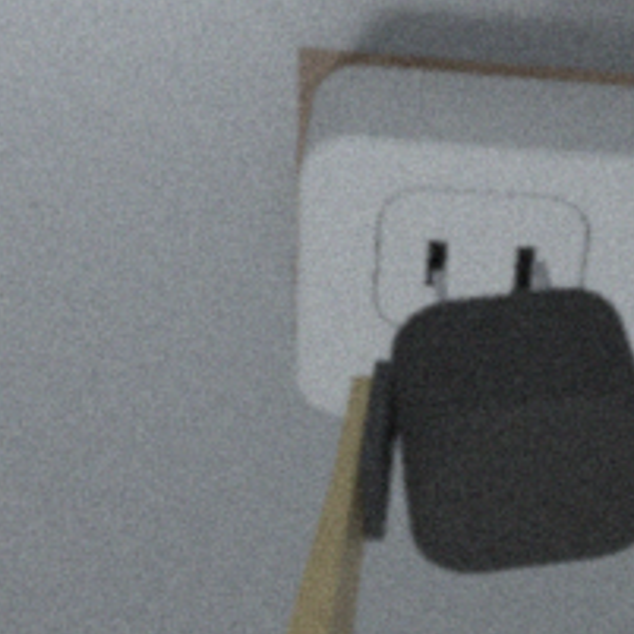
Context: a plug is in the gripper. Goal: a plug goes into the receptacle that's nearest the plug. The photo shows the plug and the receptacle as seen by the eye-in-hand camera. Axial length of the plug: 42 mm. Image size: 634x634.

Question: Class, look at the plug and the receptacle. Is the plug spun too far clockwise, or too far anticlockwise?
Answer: anticlockwise
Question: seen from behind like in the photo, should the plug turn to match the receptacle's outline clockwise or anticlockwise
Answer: clockwise
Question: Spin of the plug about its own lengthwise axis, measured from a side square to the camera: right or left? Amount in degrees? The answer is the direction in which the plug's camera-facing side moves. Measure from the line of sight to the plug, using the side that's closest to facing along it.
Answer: 7 degrees right
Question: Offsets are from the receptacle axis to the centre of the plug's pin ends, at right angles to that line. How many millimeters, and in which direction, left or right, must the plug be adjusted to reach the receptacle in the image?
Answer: 1.1 mm, left
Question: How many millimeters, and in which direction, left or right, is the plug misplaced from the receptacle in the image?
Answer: 1.1 mm, right
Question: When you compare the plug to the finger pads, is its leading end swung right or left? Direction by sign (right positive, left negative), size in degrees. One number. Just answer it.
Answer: -8
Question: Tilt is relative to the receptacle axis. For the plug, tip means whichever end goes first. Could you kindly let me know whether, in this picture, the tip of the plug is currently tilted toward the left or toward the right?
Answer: The tip is tilted toward the left.
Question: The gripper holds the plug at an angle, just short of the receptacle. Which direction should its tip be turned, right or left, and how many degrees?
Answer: Right, 5 degrees
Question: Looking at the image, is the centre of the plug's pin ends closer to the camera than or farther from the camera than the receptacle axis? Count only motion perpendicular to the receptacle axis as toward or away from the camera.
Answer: closer
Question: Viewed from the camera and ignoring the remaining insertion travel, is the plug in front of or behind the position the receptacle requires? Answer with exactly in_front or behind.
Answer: in_front
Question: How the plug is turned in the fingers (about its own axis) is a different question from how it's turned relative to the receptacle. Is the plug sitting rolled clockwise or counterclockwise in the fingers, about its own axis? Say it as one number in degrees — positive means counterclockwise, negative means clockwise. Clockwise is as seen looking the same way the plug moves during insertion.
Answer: +3
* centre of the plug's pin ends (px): (489, 285)
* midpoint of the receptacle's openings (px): (480, 267)
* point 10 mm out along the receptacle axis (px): (482, 303)
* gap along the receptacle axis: 24.6 mm
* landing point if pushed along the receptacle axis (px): (485, 195)
